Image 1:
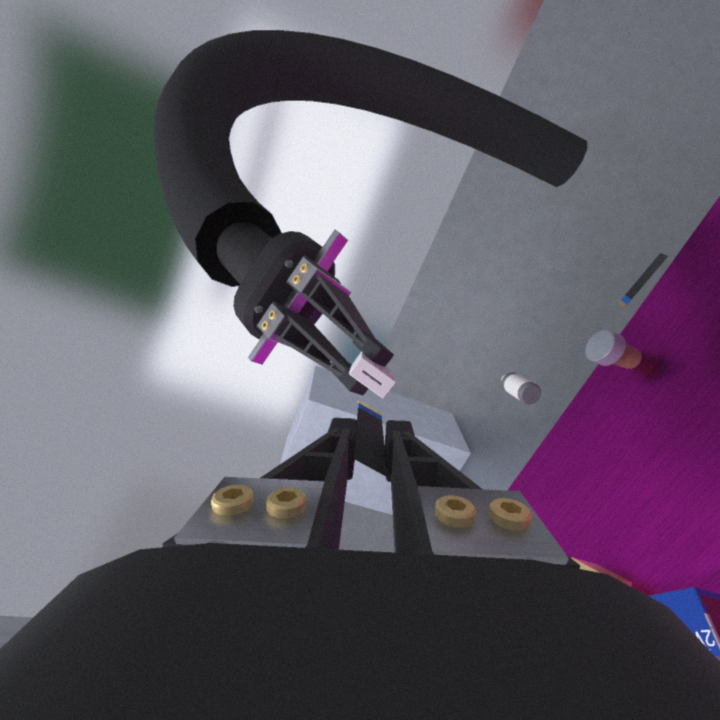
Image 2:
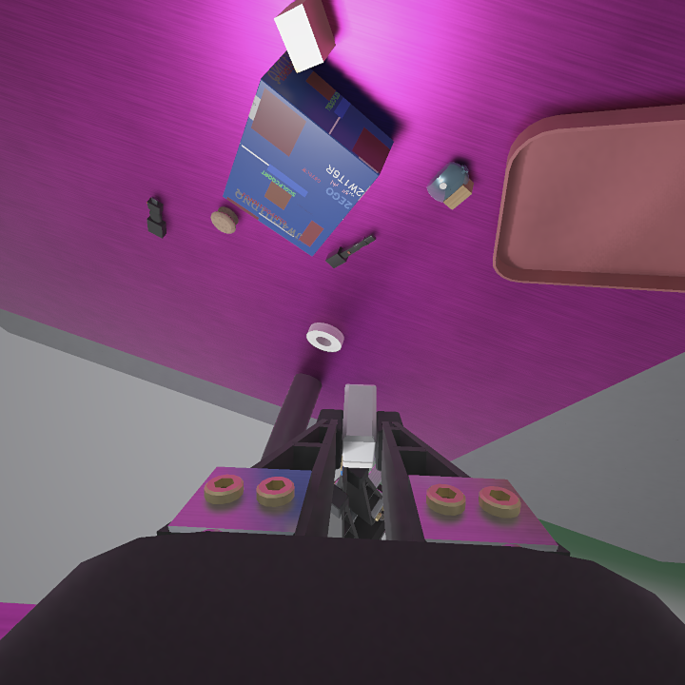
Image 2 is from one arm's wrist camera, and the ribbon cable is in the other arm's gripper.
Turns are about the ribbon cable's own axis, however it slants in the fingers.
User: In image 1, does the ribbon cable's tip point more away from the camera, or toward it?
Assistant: Away
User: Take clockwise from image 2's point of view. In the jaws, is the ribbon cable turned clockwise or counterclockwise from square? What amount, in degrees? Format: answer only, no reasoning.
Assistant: Counterclockwise, 28°
